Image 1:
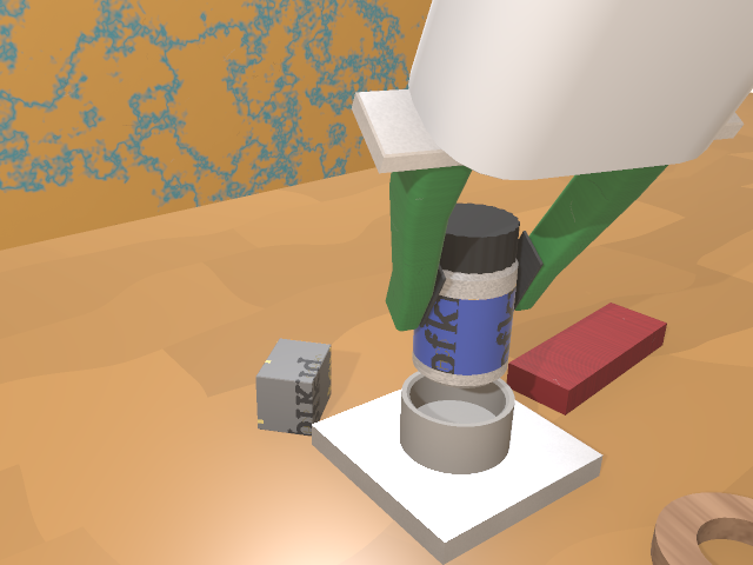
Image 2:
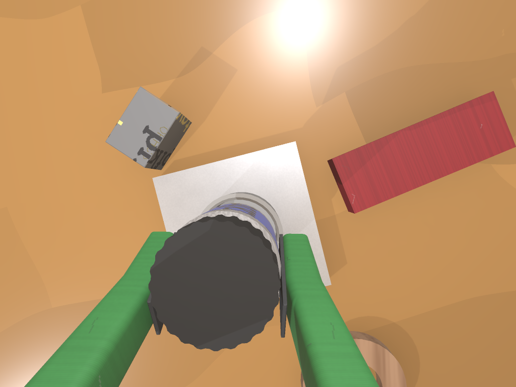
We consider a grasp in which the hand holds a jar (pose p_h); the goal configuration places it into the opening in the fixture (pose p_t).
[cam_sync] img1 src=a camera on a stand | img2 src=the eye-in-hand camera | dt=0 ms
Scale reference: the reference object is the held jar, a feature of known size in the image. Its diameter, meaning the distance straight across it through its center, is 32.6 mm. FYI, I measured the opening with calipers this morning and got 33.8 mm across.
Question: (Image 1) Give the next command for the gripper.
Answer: It's lined up and straight, so slide it straight in.
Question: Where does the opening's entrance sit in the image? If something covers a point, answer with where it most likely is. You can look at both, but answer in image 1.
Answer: (457, 393)
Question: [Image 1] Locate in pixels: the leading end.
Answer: (459, 365)
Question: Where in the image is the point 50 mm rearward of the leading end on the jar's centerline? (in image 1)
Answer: (469, 229)
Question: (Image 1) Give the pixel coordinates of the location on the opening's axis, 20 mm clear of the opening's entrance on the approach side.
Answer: (461, 343)
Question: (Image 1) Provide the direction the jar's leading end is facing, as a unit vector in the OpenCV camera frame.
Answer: [-0.02, 0.91, 0.42]
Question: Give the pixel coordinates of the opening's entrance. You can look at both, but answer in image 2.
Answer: (238, 237)
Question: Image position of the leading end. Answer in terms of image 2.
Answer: (235, 242)
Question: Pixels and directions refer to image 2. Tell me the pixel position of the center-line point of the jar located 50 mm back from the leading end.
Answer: (216, 280)
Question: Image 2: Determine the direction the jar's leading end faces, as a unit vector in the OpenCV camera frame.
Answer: [0.02, -0.03, 1.00]
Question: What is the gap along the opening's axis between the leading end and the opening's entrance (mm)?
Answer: 11.5 mm
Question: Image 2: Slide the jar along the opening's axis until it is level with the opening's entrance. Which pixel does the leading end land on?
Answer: (238, 238)
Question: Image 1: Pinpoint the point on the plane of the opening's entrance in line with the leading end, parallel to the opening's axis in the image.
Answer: (457, 393)
